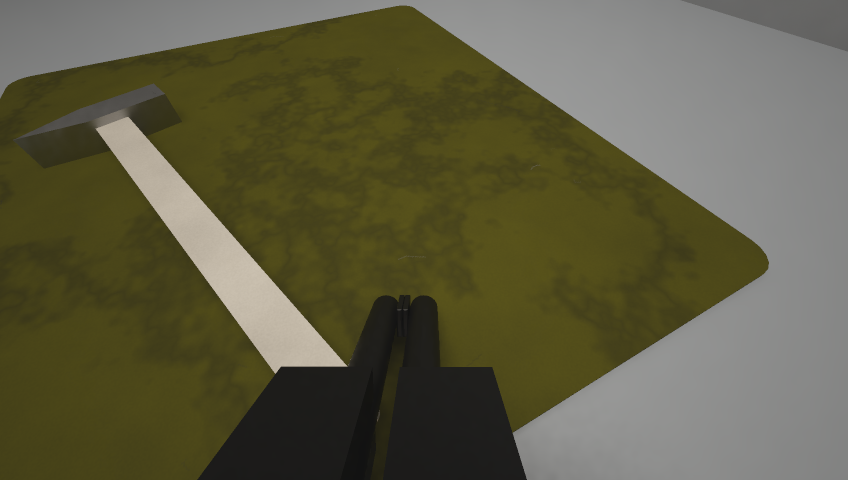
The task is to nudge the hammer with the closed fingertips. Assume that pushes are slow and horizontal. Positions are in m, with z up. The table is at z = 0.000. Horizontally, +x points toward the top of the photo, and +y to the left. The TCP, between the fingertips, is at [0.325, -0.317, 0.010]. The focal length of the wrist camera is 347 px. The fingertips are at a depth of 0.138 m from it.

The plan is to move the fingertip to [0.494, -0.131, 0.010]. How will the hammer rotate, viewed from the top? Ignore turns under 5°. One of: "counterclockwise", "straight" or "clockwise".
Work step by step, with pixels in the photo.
The push goes from [405, 307] to [152, 97].
In the photo, it goes mostly left.
The center of mass is at [128, 136].
The push's line passes above the center of mass.
Pushing left, above the center of mass, turns it counterclockwise.
Answer: counterclockwise
